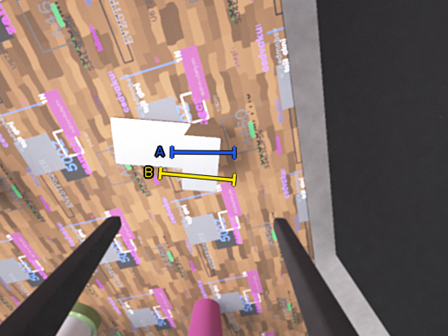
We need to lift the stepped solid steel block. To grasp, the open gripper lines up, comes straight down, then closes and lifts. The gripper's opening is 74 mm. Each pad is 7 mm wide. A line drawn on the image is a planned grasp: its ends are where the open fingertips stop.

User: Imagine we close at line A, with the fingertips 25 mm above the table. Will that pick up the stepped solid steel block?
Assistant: Yes.
